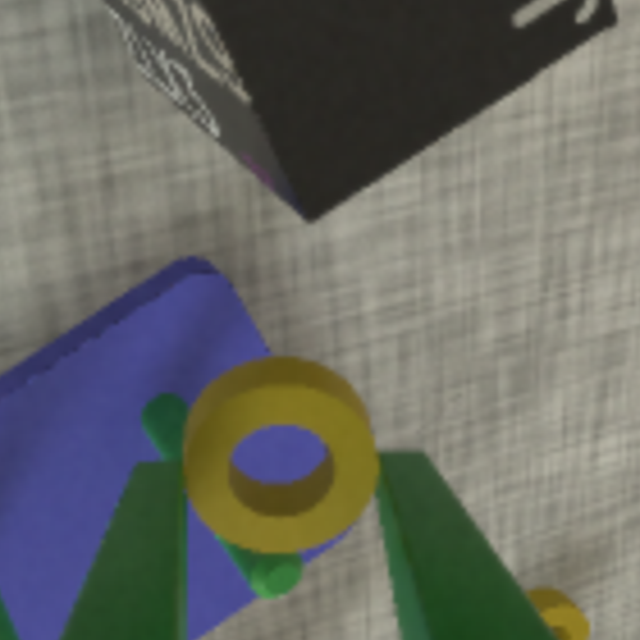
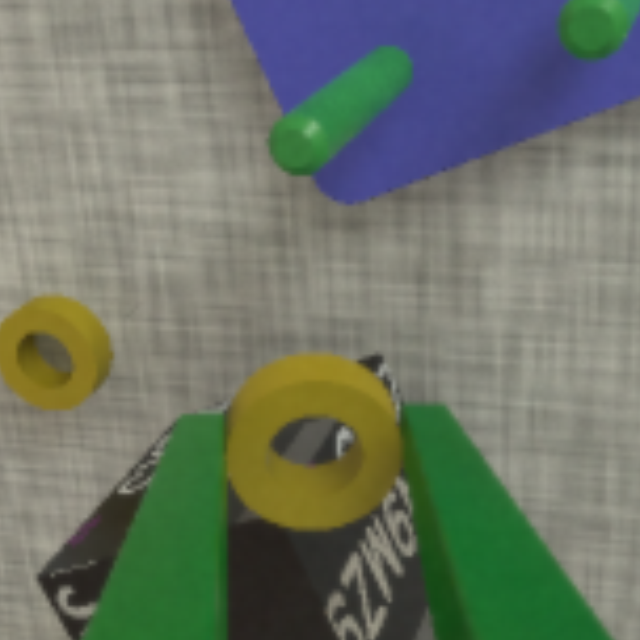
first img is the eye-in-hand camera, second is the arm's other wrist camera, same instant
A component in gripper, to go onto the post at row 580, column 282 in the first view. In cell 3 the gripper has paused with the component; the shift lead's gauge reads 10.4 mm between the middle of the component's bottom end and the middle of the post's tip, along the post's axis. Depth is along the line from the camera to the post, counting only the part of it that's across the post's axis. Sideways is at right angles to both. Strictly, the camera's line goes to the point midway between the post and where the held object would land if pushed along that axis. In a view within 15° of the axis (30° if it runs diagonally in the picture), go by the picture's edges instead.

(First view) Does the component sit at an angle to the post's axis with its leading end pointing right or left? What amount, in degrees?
16 deg right
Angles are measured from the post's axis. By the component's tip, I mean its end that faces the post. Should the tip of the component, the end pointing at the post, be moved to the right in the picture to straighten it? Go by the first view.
No
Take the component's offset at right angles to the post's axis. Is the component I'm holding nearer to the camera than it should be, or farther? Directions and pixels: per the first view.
It's nearer than it should be.
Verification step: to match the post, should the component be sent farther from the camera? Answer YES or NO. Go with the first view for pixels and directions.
YES
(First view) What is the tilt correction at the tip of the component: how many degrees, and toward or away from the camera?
13° toward the camera
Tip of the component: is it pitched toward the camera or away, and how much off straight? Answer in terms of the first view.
Away, 13°
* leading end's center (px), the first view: (278, 438)
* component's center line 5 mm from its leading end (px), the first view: (281, 467)
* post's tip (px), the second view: (294, 149)
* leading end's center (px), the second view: (311, 426)
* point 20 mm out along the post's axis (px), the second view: (219, 210)
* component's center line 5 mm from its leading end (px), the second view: (314, 452)
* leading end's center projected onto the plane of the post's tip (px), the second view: (341, 382)
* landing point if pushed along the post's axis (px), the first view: (234, 385)
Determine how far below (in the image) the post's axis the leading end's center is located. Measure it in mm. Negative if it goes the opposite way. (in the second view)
25.0
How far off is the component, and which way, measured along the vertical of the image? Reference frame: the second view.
25.0 mm toward the bottom
